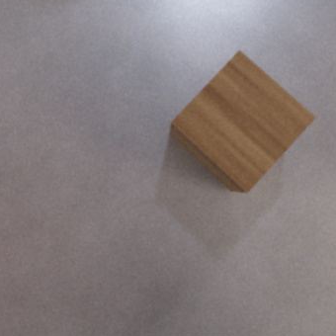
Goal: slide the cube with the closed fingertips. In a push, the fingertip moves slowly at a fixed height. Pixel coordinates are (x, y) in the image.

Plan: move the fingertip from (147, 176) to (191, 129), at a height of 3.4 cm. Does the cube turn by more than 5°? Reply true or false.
true
